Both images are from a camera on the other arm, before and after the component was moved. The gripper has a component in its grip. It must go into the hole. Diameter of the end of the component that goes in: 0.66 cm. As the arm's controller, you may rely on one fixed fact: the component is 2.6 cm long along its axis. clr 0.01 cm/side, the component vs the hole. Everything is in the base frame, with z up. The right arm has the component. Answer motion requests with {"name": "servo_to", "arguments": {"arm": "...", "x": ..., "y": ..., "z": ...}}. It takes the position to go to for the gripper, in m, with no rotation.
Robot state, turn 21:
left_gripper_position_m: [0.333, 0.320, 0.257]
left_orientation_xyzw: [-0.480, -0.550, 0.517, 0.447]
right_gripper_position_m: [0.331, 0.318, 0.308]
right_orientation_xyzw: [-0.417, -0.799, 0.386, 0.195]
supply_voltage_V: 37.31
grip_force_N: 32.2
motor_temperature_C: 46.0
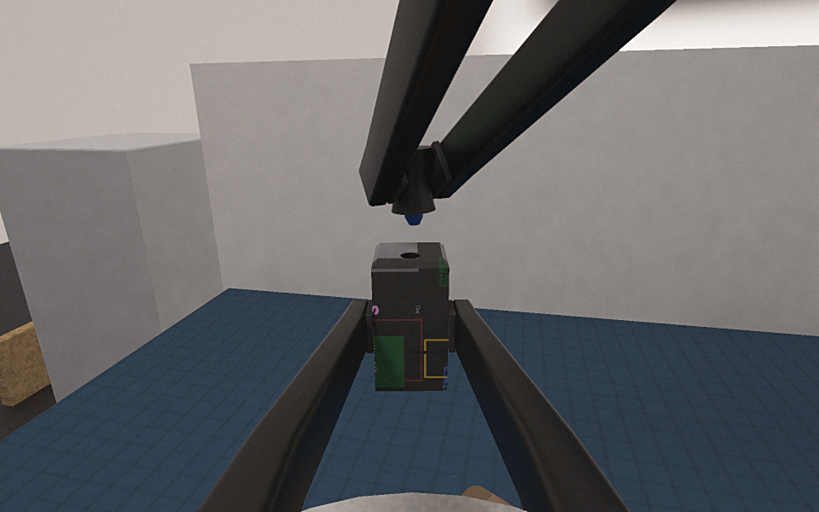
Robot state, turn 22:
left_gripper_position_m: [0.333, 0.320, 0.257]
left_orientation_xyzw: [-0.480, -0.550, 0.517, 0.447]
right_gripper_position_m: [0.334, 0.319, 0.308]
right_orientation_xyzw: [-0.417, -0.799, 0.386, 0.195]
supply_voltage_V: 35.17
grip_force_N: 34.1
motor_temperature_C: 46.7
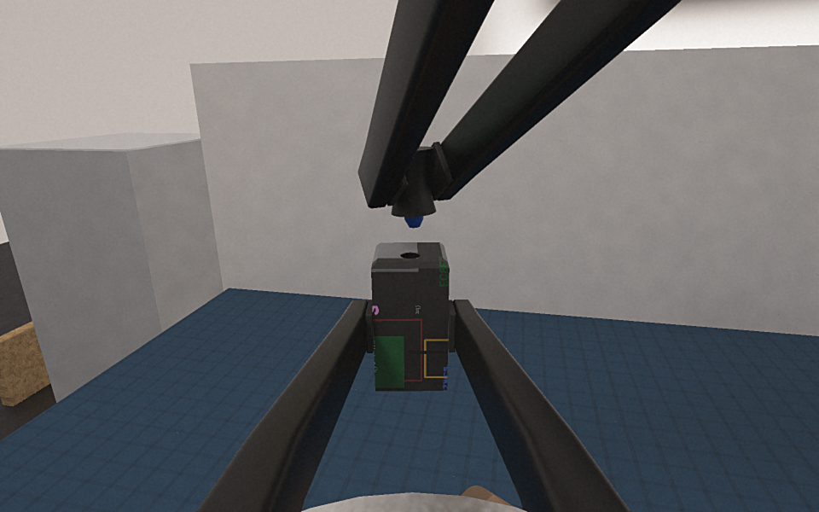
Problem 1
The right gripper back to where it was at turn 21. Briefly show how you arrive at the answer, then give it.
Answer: Now at [0.334, 0.319, 0.308]
Move by [-0.003, -0.001, 0.000]
x: 0.334 - 0.003 = 0.331
y: 0.319 - 0.001 = 0.318
z: 0.308 + 0.000 = 0.308
Answer: {"name": "servo_to", "arguments": {"arm": "right", "x": 0.331, "y": 0.318, "z": 0.308}}
